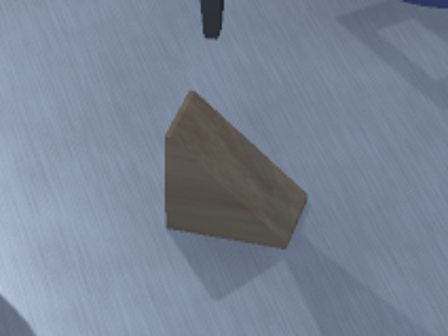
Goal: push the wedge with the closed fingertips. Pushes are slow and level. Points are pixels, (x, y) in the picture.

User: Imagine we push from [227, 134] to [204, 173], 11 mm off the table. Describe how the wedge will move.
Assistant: It slides, and turns counterclockwise by about 25° (seen from above).
